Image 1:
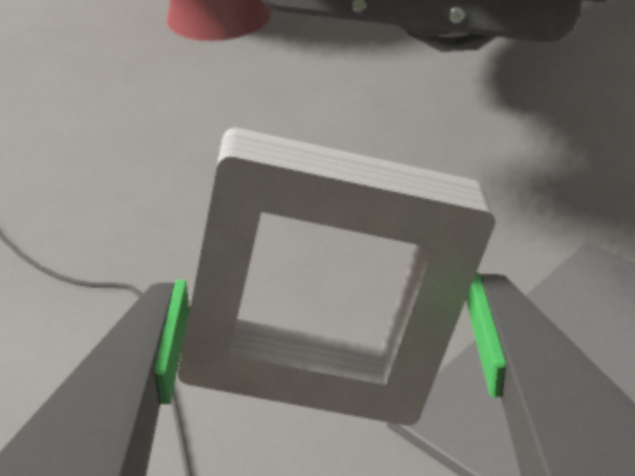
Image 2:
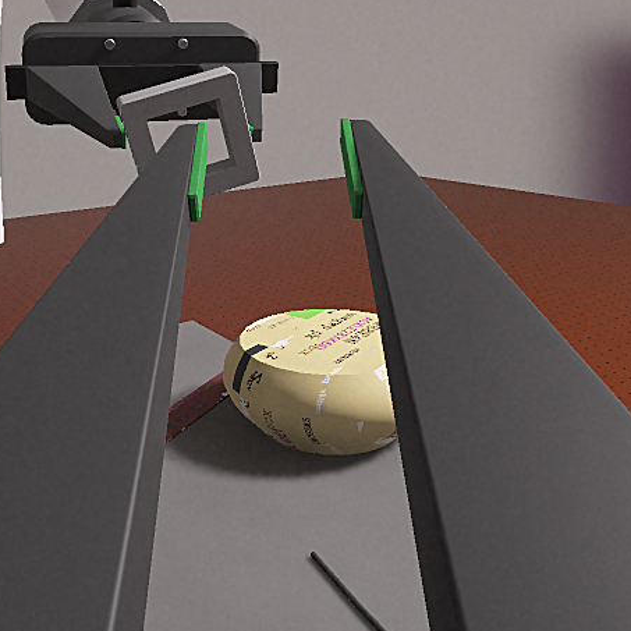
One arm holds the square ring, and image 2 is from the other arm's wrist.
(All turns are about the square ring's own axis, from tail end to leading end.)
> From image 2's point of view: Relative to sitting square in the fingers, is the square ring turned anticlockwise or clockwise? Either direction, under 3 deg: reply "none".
Anticlockwise
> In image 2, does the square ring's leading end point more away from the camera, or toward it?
Toward
